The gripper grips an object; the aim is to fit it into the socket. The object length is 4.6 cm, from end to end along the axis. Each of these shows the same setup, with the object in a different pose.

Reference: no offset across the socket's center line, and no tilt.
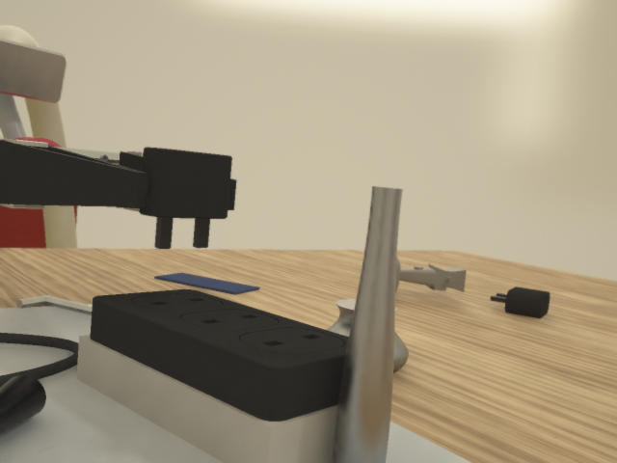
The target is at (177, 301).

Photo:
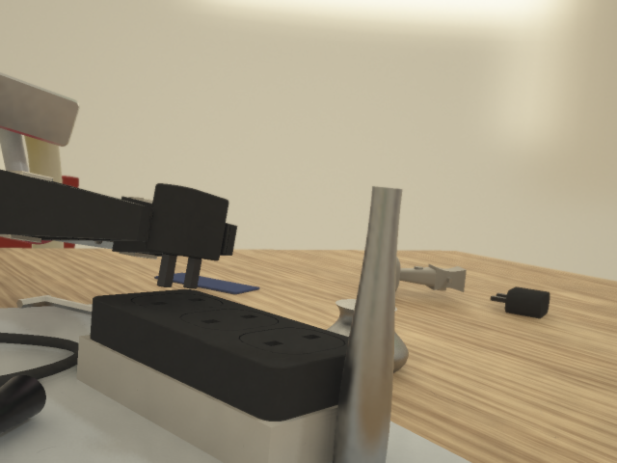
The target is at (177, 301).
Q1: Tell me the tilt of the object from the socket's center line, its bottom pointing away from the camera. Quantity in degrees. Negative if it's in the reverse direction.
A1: -7
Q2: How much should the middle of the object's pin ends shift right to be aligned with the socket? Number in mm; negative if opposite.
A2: +1
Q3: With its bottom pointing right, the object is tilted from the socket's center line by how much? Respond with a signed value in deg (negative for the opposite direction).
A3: -5

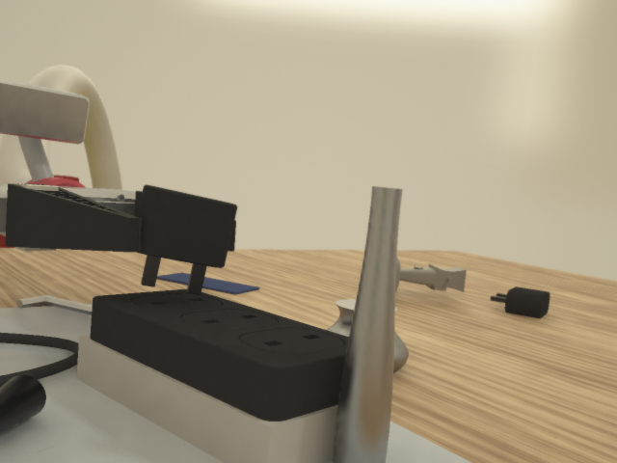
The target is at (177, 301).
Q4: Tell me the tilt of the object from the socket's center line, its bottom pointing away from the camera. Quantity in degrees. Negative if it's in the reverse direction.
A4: -1
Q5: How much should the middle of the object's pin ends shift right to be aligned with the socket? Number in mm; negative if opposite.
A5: +4
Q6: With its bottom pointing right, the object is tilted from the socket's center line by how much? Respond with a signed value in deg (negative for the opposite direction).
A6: -8

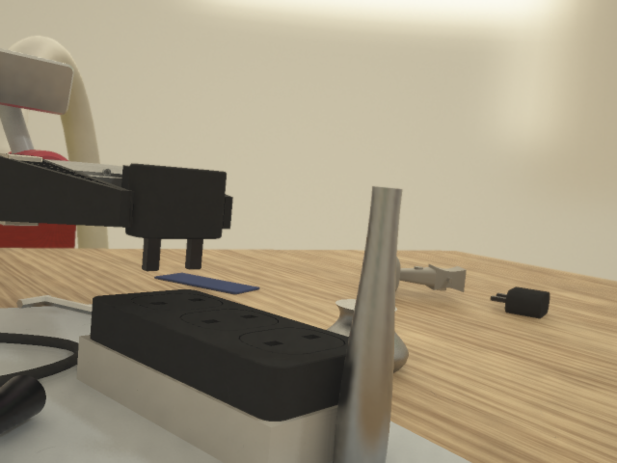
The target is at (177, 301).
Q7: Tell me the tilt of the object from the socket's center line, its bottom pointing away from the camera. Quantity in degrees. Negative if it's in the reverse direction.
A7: 0
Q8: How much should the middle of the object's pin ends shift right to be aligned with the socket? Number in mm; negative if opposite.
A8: +4
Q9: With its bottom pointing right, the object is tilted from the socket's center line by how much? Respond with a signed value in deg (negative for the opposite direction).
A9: 0

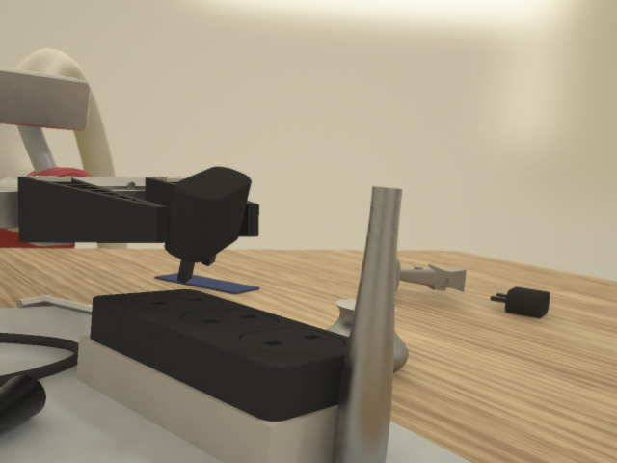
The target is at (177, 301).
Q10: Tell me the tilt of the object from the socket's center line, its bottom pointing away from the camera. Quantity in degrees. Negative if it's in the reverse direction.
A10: +20
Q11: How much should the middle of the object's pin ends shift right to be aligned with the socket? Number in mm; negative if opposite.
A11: -8
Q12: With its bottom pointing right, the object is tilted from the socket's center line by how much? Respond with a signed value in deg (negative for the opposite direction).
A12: -6

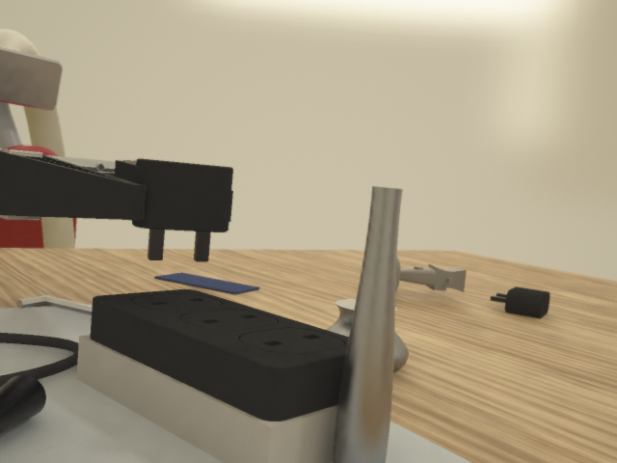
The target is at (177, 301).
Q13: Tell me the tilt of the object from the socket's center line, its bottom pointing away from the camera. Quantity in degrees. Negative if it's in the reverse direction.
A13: 0
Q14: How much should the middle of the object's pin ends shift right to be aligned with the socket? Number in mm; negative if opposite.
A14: +1
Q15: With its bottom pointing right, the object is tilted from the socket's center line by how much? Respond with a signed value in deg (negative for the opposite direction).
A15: 0

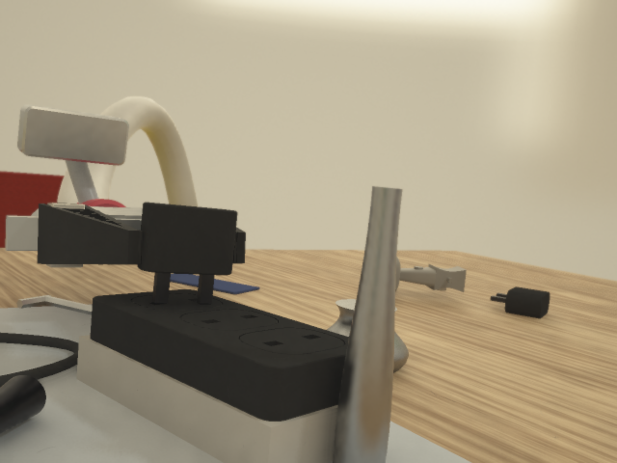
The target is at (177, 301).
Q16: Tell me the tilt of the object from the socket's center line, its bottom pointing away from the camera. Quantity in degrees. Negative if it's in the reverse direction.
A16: -3
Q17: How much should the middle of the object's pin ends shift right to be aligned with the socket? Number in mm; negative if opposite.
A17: -2
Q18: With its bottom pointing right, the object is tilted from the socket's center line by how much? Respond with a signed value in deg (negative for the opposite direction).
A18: -1

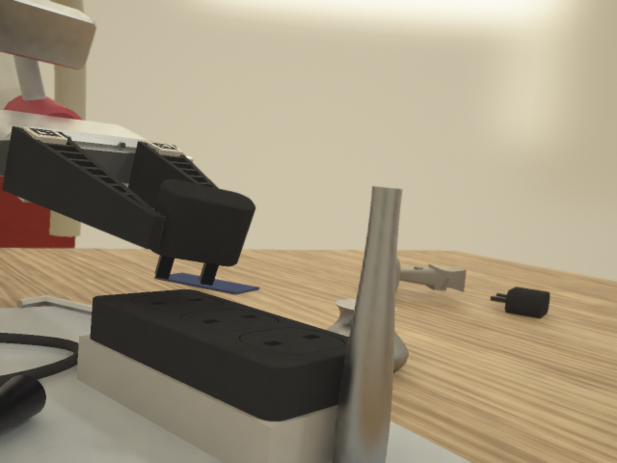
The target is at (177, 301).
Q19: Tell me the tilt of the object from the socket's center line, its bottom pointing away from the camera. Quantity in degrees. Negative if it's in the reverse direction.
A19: +17
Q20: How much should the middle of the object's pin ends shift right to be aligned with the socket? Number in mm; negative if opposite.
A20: -2
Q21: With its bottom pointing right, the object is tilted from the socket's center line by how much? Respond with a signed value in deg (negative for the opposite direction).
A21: -11
